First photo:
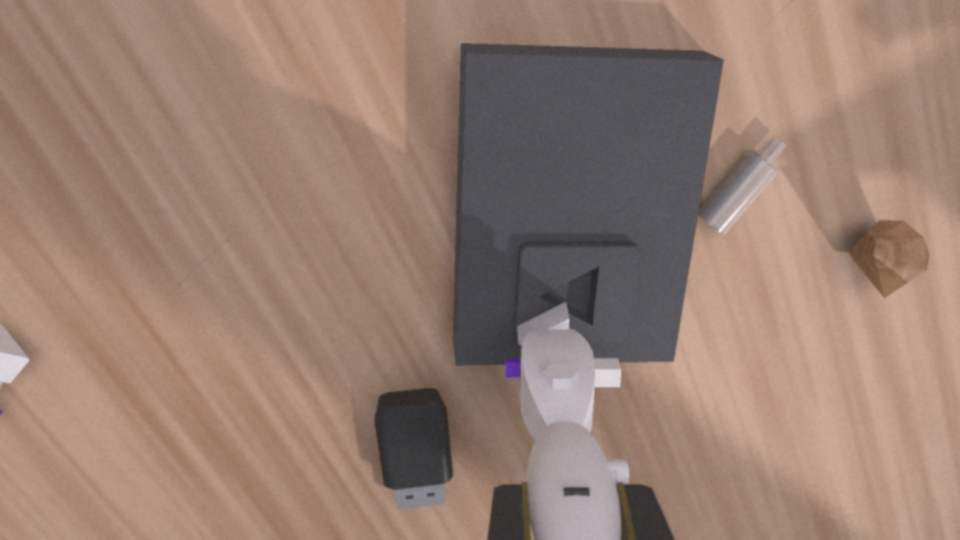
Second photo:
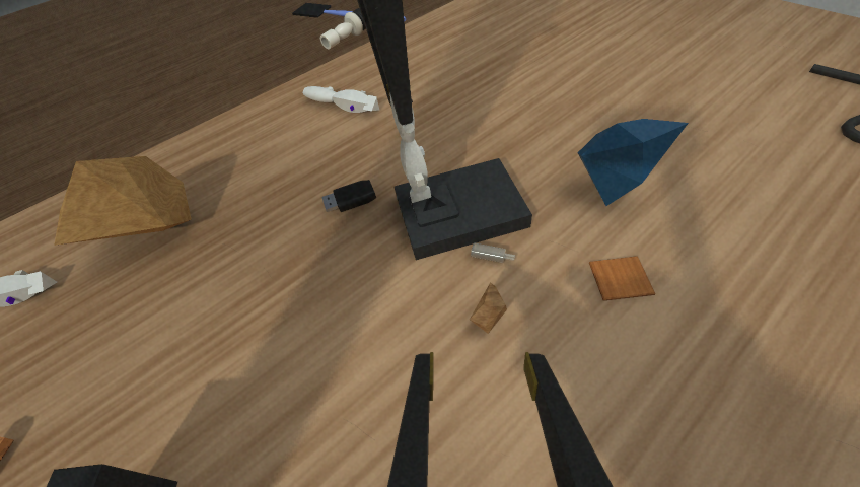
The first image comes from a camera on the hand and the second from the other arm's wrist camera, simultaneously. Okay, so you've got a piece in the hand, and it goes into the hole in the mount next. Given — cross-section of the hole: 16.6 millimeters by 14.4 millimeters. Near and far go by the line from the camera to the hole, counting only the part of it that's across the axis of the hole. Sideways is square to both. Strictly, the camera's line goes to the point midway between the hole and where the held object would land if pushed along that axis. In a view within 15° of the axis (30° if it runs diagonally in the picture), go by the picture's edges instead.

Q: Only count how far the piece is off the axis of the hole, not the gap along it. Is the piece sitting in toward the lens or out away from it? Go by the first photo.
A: out
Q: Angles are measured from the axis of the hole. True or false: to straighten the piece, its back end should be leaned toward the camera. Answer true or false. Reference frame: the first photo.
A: false
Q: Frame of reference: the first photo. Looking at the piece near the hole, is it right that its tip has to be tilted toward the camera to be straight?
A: Yes
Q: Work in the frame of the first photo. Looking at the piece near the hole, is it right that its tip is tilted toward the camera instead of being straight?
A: No
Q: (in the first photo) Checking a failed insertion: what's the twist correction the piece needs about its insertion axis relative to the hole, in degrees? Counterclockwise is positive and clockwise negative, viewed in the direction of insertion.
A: -3°
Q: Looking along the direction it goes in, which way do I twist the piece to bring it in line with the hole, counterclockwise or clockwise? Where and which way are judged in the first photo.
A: Twist it 3° clockwise.
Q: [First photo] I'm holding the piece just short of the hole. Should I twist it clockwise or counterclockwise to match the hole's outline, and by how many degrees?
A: Clockwise, 3 degrees.
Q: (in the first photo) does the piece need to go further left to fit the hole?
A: no
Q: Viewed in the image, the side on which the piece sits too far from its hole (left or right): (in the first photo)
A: Left
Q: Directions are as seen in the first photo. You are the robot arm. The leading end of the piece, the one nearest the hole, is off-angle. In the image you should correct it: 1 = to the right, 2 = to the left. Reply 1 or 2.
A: 2
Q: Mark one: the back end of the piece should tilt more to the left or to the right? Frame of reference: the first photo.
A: right
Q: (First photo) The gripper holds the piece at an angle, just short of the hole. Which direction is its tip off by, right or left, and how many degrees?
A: Right, 6 degrees
